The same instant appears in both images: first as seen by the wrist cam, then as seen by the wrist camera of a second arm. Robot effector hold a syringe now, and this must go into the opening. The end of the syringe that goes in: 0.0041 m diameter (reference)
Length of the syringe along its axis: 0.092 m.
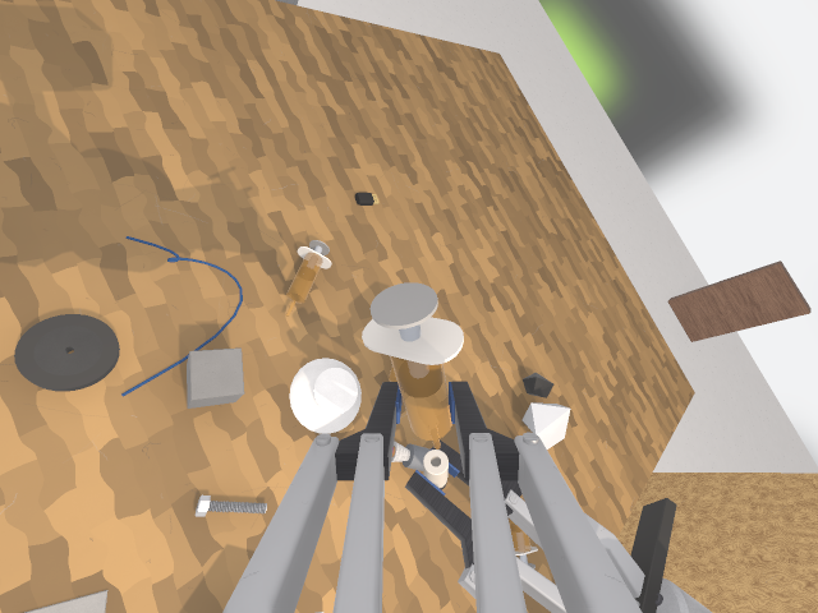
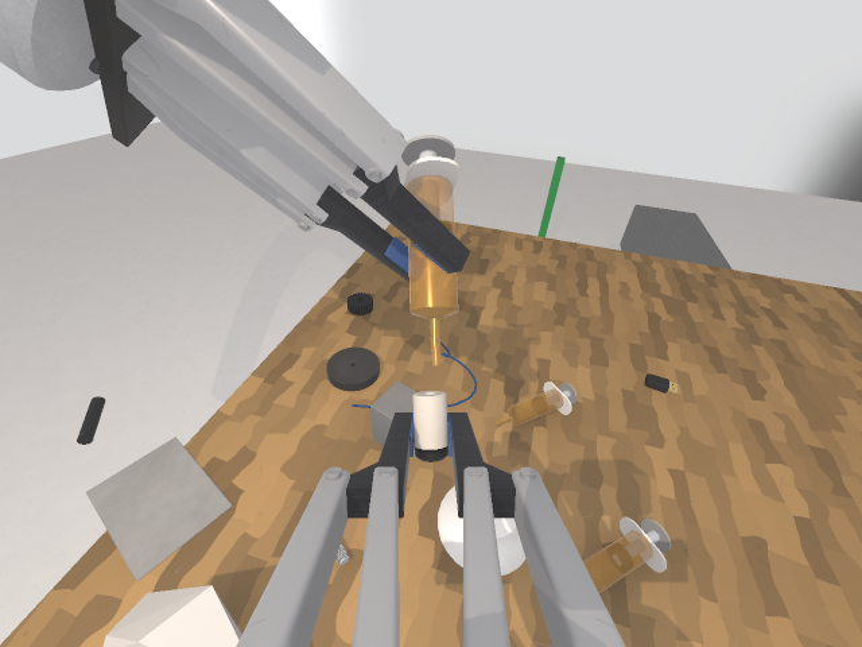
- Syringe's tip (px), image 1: x=437, y=446
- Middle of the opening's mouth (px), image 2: x=429, y=393
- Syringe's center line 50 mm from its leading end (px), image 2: x=431, y=245
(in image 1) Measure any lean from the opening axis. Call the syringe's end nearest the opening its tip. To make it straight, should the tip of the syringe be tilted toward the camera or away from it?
The tip should be tilted 5° away from the camera.
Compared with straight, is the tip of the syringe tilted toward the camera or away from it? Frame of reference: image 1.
The tip is tilted 5° toward the camera.
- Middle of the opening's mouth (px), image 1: x=435, y=461
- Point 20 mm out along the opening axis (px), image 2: x=427, y=342
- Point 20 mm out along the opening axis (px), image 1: x=436, y=443
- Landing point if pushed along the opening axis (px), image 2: x=437, y=392
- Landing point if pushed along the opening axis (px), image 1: x=437, y=455
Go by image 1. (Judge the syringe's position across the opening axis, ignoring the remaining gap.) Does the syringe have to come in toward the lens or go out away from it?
in
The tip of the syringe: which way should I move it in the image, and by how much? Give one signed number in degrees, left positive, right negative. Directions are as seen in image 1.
8°
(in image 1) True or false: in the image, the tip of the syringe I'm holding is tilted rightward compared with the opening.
True
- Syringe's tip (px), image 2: x=436, y=366
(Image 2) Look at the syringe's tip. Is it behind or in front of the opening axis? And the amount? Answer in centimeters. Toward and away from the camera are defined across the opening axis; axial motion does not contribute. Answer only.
Behind, 0.1 cm
